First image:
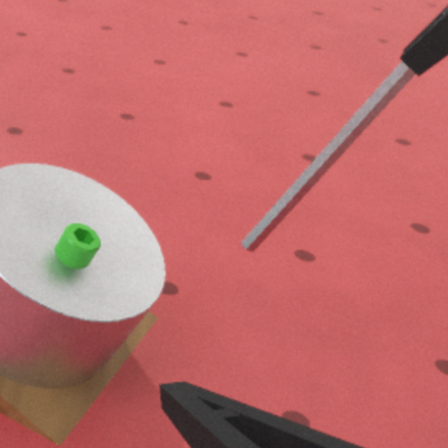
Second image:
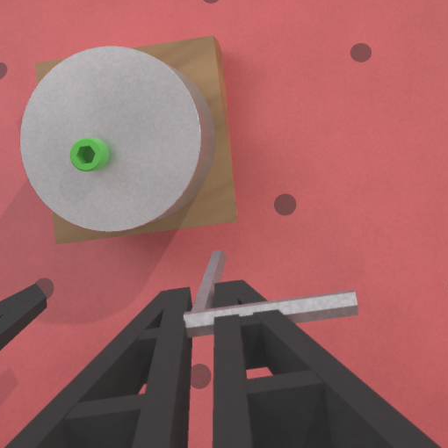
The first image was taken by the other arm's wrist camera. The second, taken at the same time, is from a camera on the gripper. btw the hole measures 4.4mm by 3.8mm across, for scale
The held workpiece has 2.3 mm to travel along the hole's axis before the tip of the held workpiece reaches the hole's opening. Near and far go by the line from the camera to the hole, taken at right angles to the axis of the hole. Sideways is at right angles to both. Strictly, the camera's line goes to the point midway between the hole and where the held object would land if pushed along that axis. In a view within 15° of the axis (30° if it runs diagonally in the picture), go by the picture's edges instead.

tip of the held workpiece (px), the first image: [247, 246]
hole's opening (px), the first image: [83, 236]
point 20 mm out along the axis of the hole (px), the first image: [132, 156]
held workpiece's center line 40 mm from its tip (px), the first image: [393, 84]
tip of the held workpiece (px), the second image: [218, 257]
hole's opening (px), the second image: [85, 154]
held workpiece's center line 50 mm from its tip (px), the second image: [203, 307]
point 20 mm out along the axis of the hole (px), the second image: [53, 154]
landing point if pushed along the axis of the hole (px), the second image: [219, 256]
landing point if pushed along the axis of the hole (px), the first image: [241, 254]
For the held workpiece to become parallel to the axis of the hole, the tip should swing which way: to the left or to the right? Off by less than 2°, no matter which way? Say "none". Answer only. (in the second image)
right
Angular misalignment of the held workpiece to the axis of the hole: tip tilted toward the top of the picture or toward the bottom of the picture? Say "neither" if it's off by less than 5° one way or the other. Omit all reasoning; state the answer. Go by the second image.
neither
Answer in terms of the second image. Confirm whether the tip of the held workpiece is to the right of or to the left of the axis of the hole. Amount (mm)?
right, 29.5 mm
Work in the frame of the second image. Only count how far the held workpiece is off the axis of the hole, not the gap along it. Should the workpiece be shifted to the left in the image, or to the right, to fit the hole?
It should be shifted to the left.
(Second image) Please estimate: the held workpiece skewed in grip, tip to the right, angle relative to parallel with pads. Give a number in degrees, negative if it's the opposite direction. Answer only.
1.9
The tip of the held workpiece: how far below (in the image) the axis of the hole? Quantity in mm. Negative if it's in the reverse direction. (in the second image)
21.5
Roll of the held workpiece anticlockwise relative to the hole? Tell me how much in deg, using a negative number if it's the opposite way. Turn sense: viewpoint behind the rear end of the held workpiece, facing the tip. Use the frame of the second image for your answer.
0.0
